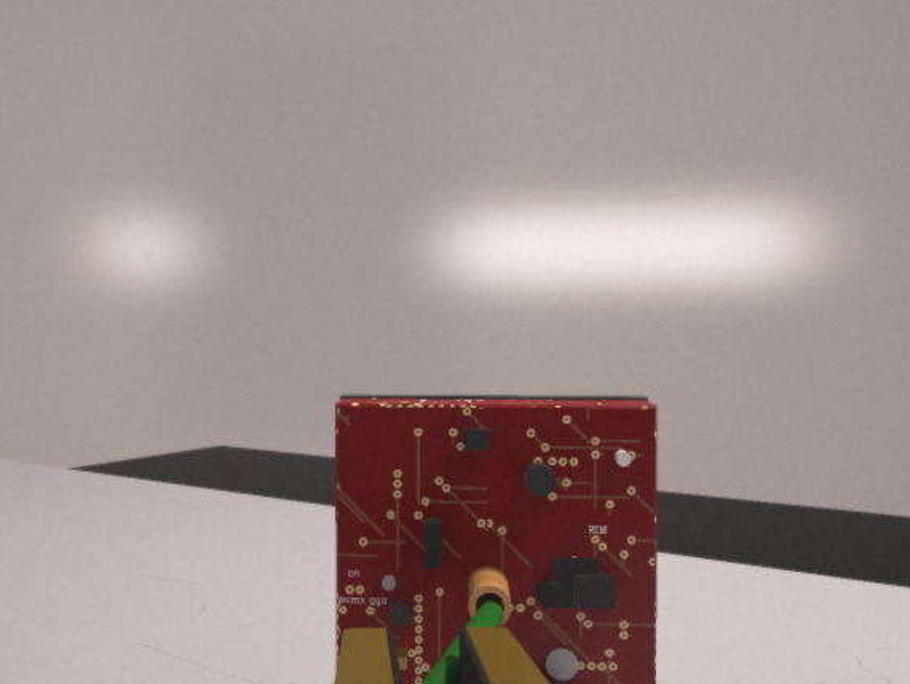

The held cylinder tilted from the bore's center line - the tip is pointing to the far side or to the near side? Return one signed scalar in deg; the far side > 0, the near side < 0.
-3.0

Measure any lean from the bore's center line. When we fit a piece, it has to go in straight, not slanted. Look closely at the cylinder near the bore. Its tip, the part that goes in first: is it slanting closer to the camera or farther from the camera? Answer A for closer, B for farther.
A

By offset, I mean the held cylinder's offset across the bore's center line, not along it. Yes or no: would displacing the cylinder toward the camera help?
No

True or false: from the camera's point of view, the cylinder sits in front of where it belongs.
True

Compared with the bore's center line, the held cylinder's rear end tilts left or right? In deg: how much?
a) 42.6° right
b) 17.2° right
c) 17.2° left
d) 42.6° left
c

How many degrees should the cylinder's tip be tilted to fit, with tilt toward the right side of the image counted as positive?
-17.2°

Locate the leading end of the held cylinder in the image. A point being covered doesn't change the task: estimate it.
[491, 613]

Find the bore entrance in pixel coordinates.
[489, 606]

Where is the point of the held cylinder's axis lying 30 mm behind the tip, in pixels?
[444, 677]

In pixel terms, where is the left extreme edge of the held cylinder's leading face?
[479, 613]

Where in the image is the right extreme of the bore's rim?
[504, 606]

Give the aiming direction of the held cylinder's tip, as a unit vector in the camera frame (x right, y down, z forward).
[0.38, -0.09, 0.92]

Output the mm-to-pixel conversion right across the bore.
4.8

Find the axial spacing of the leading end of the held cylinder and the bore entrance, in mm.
9.6 mm

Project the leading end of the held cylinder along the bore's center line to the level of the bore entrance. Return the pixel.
[490, 599]

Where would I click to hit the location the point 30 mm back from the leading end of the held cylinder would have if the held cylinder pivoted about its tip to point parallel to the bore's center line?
[496, 668]
